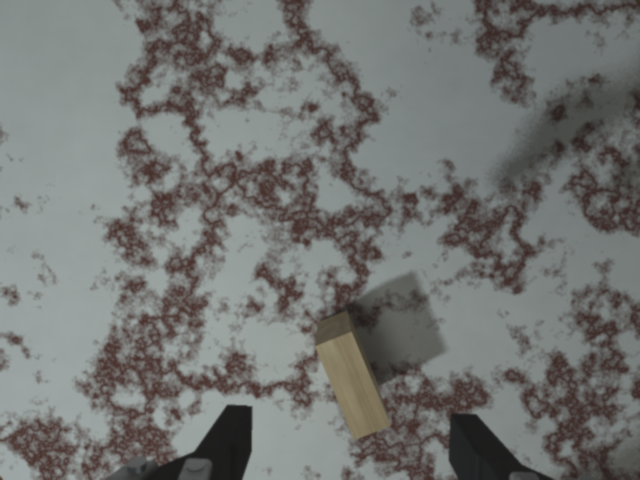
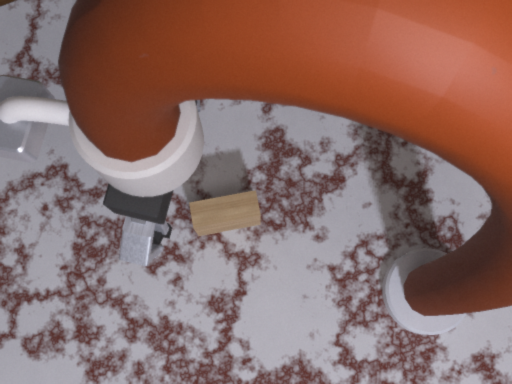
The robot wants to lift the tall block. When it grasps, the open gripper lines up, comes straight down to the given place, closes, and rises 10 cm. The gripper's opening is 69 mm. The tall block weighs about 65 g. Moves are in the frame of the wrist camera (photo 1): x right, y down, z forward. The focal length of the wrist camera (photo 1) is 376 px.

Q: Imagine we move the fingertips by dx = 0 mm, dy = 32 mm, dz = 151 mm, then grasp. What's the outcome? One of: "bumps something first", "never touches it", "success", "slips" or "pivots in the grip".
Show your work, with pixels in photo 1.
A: Open fingertips: (288, 370) and (380, 374)
Their height above the table: 27 mm
Way in: clear.
The fingers overlap it by 33 mm from their tips.
Width at the pads: 30 mm
Once gripped, the pads press on it head-on.
Weight: about 65 g
Center of mass: (350, 368), 5 mm horizontally from the middle of where it's gripped
The pads can hold that.
Answer: success

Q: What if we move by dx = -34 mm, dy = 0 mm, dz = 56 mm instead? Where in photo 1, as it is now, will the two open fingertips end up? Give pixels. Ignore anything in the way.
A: (205, 372) and (342, 377)

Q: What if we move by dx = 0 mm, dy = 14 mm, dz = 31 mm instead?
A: (265, 425) and (424, 432)

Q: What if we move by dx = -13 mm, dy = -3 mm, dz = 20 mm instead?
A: (228, 397) and (399, 403)

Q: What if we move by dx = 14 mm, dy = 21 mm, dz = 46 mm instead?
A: (299, 424) and (445, 430)
